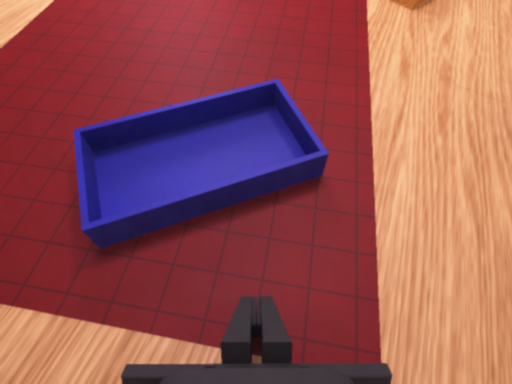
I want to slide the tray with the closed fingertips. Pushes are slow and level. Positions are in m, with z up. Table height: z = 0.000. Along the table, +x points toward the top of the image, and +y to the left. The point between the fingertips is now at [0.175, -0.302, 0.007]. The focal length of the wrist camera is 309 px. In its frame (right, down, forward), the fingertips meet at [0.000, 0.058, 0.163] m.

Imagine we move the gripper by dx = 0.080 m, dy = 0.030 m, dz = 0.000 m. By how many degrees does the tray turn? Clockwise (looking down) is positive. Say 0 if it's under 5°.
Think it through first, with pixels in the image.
The push goes from [256, 302] to [211, 180].
In the image, it goes mostly up.
The center of mass is at [201, 157].
The push's line passes through the center of mass.
Pushing up, through the center of mass, slides it with almost no turn.
Answer: 0
